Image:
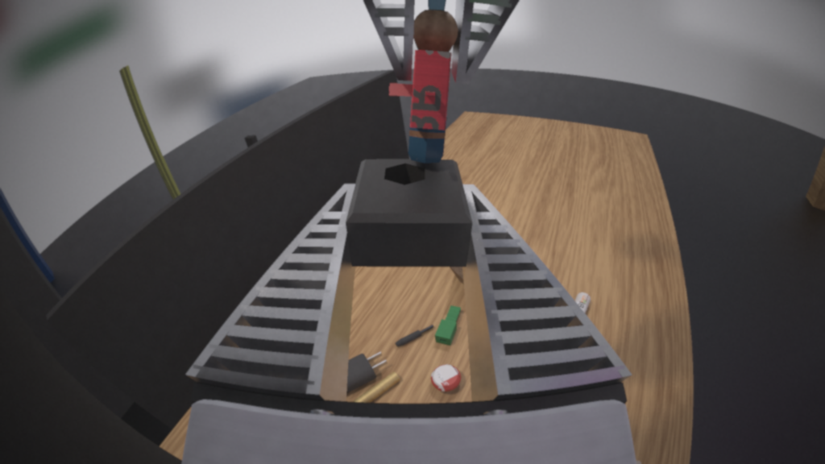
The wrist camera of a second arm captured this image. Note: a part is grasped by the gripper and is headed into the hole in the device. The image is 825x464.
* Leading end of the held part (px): (425, 159)
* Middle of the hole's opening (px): (405, 173)
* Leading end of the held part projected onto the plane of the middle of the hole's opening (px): (425, 164)
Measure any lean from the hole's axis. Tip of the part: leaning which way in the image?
Left
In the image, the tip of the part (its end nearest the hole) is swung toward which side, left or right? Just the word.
left
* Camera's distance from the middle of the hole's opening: 12.2 cm
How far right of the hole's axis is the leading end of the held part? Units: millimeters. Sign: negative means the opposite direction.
7
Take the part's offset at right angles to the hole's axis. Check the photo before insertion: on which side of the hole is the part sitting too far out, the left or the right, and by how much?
The right, 7 mm
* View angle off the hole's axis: 61.8°
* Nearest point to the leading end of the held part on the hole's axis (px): (404, 168)
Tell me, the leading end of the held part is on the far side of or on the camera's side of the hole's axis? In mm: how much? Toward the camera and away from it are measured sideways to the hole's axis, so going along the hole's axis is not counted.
Far side, 7 mm
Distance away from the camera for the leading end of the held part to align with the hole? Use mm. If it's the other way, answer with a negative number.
-7
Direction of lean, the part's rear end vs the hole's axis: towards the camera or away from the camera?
Away
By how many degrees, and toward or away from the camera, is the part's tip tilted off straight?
13.3 degrees, toward the camera.
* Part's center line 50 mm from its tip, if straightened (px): (428, 22)
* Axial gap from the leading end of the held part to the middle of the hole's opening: 2 mm
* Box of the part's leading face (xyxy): [411, 156, 439, 163]
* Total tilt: 13.6°
